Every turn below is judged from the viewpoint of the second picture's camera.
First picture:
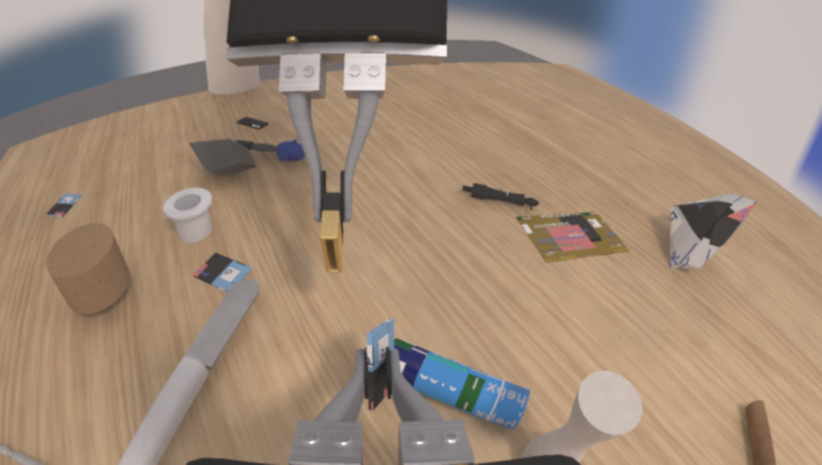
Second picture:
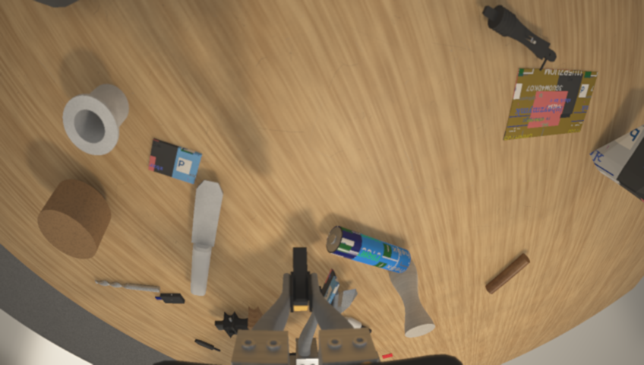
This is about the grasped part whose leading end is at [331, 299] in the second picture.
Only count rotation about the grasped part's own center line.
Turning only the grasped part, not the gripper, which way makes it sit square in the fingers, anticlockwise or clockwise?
anticlockwise

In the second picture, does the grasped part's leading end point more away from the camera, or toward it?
toward
